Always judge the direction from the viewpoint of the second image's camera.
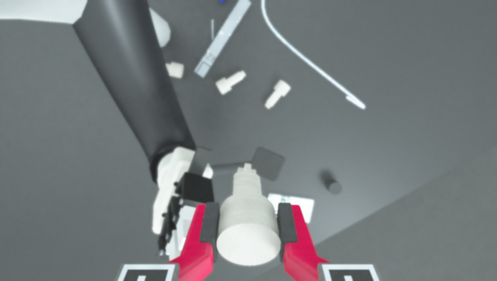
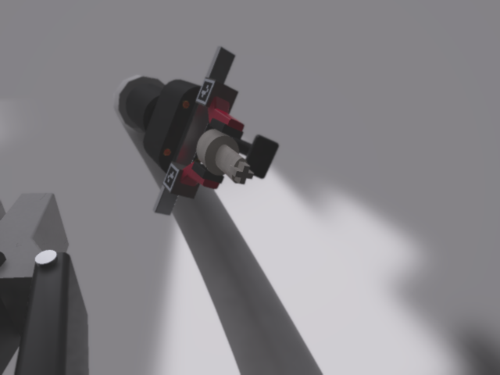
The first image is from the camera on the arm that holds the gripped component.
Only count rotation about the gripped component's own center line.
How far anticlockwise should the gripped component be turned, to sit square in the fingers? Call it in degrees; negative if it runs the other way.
-10
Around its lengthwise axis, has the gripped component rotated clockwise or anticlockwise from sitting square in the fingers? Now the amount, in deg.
10° anticlockwise
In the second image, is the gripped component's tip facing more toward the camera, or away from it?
toward
